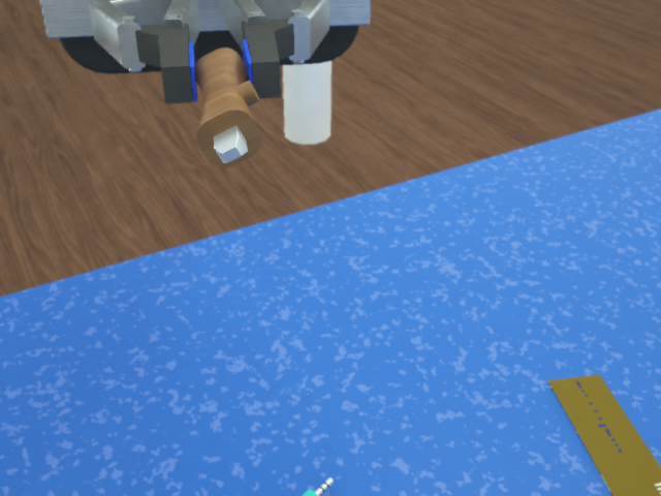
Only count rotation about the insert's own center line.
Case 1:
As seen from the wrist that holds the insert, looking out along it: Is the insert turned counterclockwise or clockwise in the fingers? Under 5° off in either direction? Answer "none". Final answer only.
clockwise
